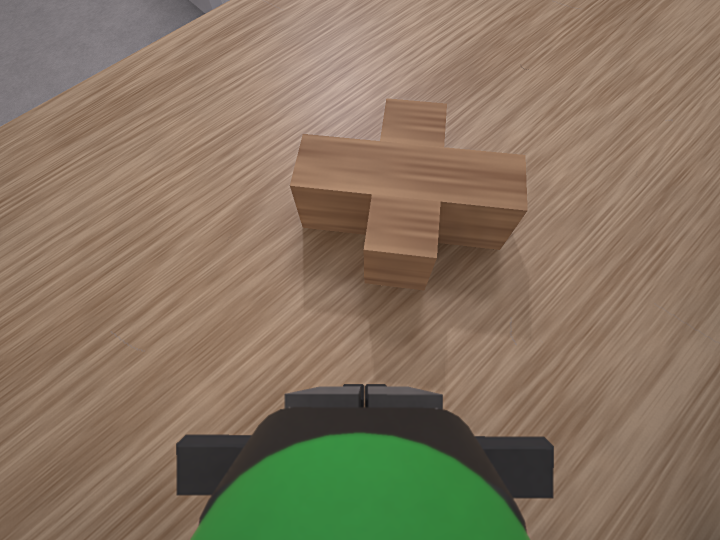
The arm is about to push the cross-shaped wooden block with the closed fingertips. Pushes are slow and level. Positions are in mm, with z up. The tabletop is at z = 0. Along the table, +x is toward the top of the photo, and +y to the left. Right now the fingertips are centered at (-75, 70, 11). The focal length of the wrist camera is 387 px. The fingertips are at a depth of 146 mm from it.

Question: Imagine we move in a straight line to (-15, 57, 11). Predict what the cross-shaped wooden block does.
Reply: It slides along with almost no turn.
